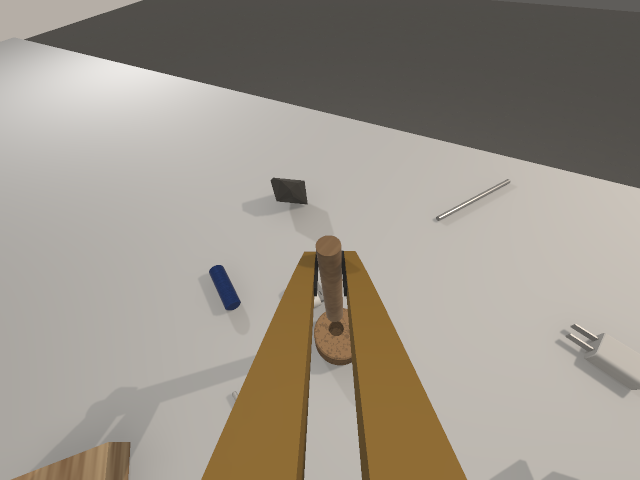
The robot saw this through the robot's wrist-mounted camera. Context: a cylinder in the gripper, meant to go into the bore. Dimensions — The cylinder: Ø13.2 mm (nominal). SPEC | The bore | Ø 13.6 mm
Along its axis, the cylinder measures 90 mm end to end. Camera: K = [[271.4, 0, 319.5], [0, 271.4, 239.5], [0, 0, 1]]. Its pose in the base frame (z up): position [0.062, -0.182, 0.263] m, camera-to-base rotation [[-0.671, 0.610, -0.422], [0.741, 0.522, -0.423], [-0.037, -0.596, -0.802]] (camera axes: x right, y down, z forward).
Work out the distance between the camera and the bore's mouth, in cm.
25.5 cm
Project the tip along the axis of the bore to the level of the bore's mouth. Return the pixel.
(334, 330)
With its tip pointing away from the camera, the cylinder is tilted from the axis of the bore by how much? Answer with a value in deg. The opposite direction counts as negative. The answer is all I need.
-0.5
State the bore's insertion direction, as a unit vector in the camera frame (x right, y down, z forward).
[0.04, 0.60, 0.80]
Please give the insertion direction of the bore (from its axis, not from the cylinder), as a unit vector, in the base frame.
[0.00, 0.00, -1.00]
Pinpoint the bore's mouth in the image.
(336, 328)
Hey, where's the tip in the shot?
(334, 313)
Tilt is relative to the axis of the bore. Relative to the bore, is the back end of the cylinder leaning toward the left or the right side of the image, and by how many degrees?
Toward the left side, 2.4 degrees
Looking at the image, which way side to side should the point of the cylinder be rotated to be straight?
Left
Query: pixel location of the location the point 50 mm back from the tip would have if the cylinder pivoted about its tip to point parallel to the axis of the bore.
(335, 283)
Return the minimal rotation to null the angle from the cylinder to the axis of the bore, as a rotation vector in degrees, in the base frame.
[-2, -1, 0]
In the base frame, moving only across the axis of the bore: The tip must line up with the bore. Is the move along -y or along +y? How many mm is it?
+y, 0.2 mm
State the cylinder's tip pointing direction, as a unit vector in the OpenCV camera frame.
[0.08, 0.60, 0.79]
